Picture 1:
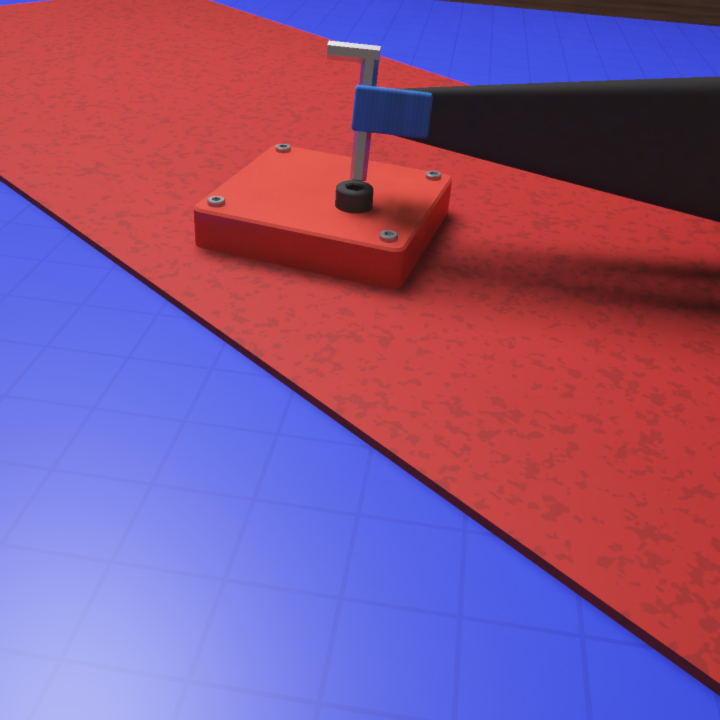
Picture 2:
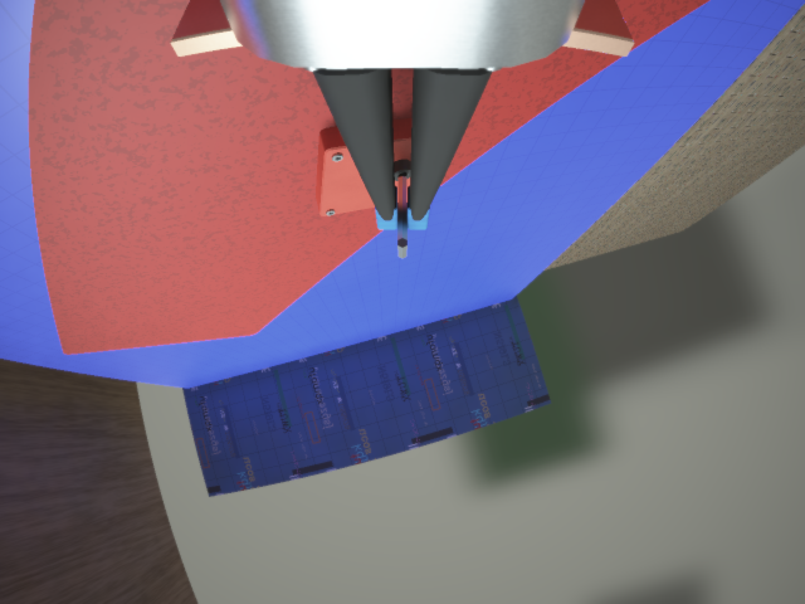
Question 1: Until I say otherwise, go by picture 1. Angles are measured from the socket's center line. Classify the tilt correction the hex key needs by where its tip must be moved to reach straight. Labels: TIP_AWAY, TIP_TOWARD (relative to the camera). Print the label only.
TIP_AWAY

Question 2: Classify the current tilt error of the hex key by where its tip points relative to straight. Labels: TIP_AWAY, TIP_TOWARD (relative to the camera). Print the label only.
TIP_TOWARD

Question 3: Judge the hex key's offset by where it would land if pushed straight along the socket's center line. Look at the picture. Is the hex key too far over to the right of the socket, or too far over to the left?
right

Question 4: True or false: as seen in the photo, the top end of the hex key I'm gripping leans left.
False

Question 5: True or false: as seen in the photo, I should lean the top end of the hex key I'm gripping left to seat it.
True

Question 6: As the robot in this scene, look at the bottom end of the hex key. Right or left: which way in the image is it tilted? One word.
left
